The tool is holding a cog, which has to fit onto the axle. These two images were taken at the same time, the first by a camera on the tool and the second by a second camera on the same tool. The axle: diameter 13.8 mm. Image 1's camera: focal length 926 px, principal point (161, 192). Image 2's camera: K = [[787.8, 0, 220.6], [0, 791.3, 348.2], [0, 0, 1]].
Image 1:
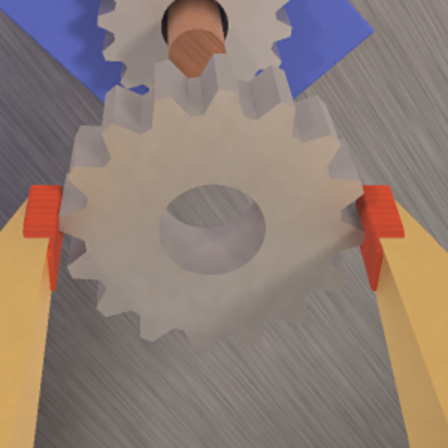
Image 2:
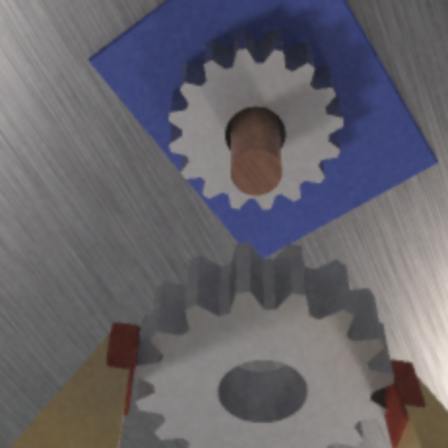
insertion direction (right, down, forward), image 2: [0.02, -0.68, 0.73]

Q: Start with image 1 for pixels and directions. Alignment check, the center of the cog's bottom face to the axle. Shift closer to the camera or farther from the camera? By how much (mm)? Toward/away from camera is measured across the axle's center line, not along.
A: 1.3 mm farther

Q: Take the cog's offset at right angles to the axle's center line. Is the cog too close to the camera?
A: Yes.
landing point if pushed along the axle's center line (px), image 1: (196, 51)
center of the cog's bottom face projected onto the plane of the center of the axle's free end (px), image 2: (256, 177)
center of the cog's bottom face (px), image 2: (261, 341)
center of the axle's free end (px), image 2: (256, 173)
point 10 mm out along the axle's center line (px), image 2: (256, 193)
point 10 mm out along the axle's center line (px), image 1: (198, 72)
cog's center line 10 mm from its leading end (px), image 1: (210, 216)
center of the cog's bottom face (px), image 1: (208, 186)
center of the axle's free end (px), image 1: (197, 56)
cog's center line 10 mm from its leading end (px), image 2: (262, 375)
